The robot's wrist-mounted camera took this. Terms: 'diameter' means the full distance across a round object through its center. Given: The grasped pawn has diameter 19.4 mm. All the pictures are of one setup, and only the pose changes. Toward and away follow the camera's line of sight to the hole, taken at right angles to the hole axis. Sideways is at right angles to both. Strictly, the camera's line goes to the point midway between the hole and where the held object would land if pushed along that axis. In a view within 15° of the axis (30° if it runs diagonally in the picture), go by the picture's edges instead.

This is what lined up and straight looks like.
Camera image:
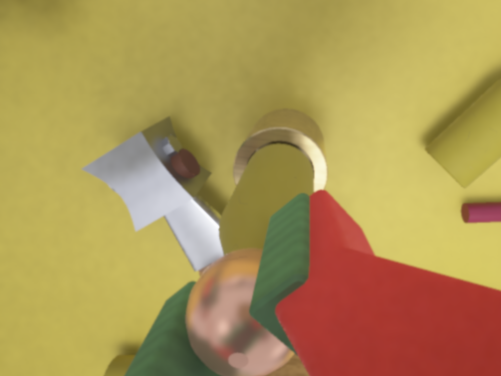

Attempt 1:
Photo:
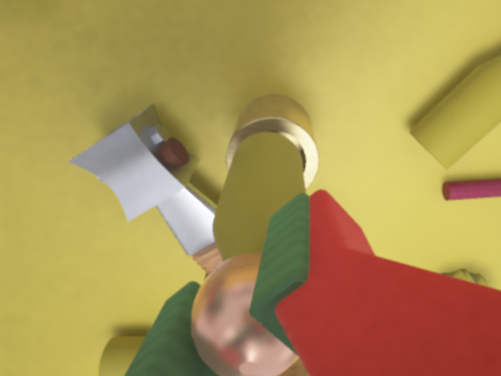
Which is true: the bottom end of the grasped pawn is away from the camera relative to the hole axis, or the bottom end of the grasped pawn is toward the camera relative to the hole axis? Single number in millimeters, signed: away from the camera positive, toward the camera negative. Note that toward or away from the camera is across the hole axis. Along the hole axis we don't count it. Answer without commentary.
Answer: -1.6
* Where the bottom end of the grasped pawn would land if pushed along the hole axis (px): (268, 157)
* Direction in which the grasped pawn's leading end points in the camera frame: [-0.09, -0.42, 0.91]
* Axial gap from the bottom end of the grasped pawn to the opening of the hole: 4.9 mm

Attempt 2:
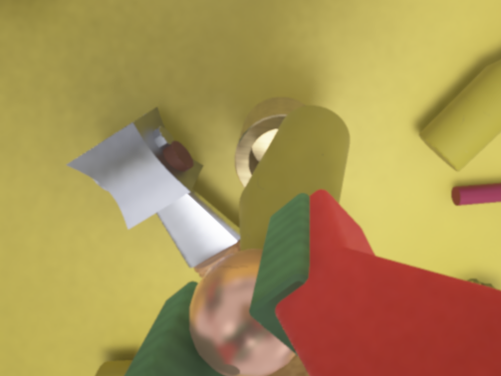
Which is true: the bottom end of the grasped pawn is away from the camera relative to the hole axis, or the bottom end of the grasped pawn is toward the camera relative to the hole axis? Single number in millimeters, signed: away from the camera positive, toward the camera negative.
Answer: -6.2
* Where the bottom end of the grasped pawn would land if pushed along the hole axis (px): (313, 134)
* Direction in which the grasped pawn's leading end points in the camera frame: [0.16, -0.54, 0.83]
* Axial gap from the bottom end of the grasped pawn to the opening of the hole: 3.3 mm

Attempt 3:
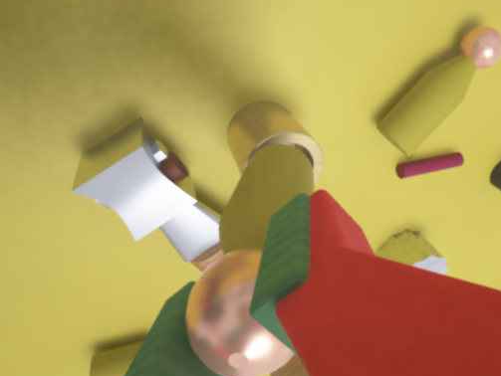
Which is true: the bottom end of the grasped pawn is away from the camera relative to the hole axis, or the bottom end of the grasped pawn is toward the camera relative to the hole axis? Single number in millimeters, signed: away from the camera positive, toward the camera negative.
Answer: -8.2
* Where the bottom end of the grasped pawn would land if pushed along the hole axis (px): (268, 156)
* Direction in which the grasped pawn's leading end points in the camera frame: [-0.02, -0.34, 0.94]
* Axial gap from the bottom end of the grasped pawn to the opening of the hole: 12.2 mm

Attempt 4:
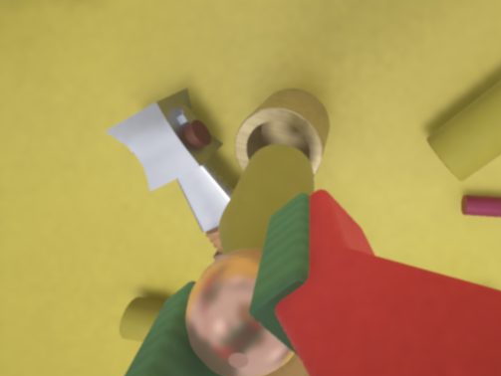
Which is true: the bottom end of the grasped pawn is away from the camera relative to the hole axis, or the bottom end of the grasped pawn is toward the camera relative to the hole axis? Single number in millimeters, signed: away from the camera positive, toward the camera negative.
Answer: 1.7
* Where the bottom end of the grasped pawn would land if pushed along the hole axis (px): (286, 161)
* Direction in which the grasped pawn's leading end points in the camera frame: [-0.02, -0.34, 0.94]
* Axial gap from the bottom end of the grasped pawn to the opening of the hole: 10.2 mm

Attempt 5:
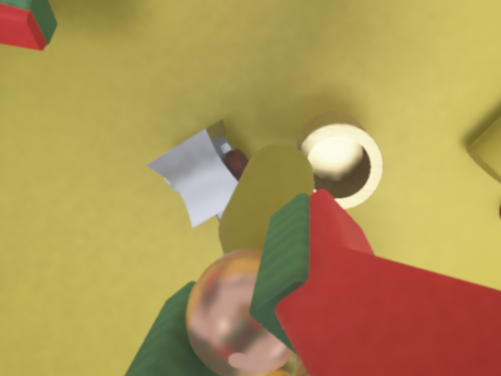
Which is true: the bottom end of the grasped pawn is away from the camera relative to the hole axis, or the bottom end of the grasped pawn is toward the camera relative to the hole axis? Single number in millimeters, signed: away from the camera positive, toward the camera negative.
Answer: 0.3
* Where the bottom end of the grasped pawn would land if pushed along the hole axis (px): (281, 169)
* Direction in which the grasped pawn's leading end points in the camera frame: [-0.02, -0.34, 0.94]
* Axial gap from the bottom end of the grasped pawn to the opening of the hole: 6.3 mm
